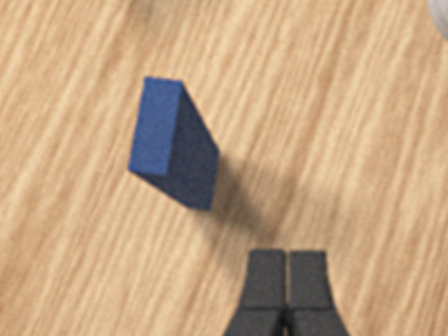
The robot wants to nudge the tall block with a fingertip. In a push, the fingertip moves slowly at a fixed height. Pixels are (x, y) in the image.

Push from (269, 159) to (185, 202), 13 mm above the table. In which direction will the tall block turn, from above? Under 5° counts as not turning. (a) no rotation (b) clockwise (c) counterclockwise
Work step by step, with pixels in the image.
In the image, it goes mostly left.
The center of mass is at (184, 158). Projected to the push's height, it's at (199, 175).
The push's line passes below the center of mass.
Pushing left, below the center of mass, turns it clockwise.
Answer: b
